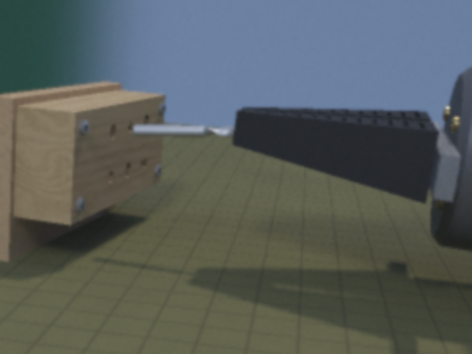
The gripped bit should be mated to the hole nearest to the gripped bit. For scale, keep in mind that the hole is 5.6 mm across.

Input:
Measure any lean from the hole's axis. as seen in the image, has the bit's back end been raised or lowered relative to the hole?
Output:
it's been raised.

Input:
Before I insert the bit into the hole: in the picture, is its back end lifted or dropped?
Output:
Lifted
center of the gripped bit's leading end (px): (134, 130)
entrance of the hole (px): (113, 131)
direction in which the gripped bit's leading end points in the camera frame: [-0.97, -0.03, 0.25]
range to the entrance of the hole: 29.9 cm
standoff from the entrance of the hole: 8.8 mm
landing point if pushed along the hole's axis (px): (111, 128)
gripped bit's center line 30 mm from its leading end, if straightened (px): (216, 140)
